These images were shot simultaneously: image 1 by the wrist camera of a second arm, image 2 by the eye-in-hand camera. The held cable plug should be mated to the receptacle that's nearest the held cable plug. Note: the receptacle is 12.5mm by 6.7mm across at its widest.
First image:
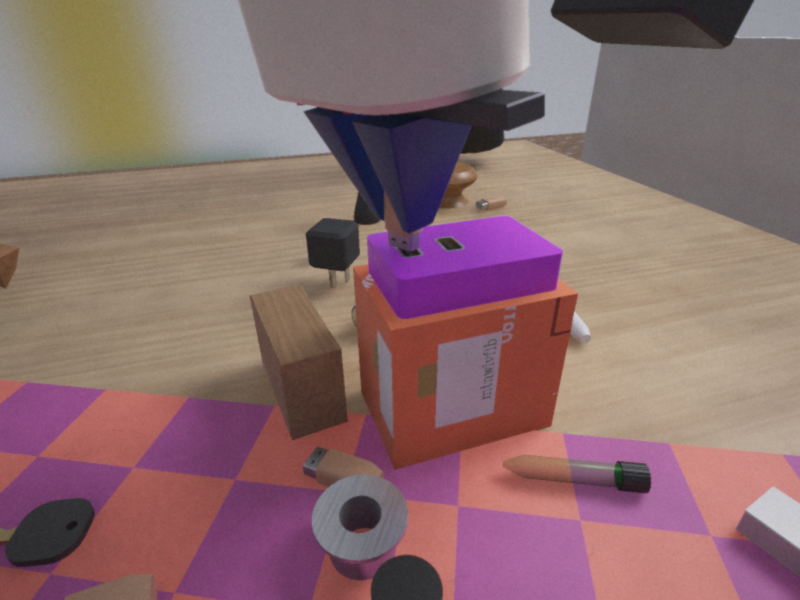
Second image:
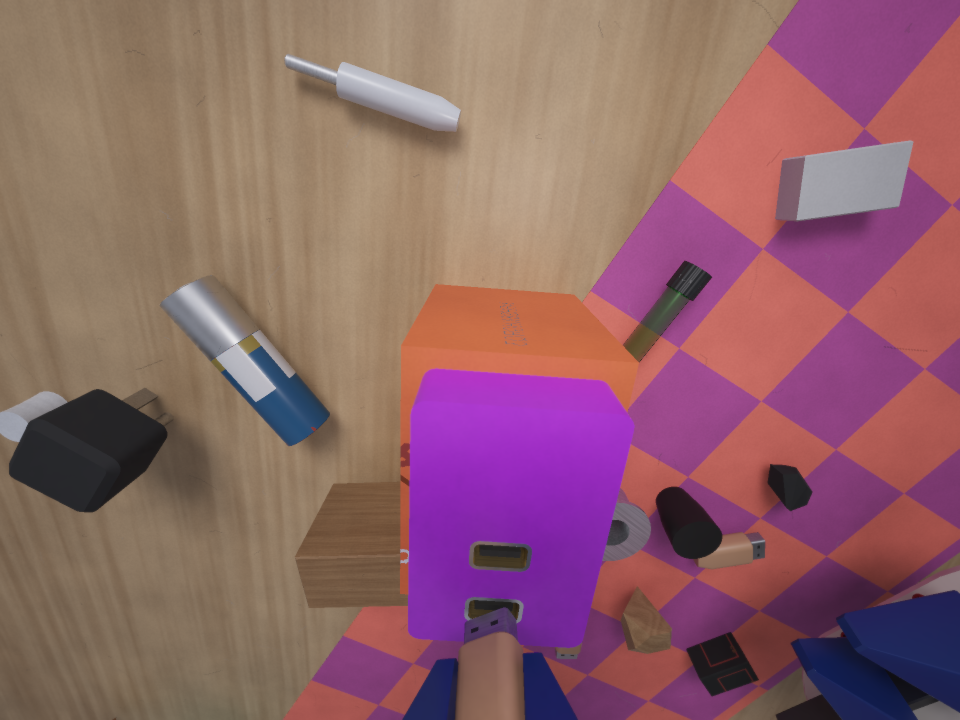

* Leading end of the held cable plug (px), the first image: x=403, y=245
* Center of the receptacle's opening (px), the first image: x=408, y=249
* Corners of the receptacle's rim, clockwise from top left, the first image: x=395, y=245, x=410, y=242, x=421, y=254, x=405, y=257
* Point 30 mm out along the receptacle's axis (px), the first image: x=408, y=174
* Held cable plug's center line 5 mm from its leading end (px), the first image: x=403, y=234
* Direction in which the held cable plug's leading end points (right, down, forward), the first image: [0.01, 0.87, 0.50]
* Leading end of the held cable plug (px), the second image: x=490, y=621
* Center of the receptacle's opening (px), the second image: x=493, y=610
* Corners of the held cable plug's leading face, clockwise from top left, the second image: x=463, y=621, x=506, y=605, x=517, y=621, x=475, y=636
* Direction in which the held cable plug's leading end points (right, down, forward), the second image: [0.01, -0.37, 0.93]
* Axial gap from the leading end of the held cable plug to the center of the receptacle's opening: 1.7 mm
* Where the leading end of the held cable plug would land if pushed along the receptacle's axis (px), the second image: x=490, y=615
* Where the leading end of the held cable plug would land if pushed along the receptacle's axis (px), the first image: x=403, y=249

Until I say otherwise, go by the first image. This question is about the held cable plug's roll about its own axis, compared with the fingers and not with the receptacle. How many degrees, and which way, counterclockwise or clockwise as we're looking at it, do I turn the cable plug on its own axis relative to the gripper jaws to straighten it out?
18 degrees clockwise

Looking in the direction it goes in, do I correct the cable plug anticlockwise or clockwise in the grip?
clockwise

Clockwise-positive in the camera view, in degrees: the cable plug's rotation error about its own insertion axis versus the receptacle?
-33°

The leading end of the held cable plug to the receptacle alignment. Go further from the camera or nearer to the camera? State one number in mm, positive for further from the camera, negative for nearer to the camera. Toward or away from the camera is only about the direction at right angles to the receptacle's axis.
-0.1

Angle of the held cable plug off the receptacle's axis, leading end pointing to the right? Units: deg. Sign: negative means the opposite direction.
0

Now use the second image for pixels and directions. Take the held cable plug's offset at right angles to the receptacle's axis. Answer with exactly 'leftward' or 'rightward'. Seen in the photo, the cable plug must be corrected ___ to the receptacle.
rightward

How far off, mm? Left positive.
0.8 mm

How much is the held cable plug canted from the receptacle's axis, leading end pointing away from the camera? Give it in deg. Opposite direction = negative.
0
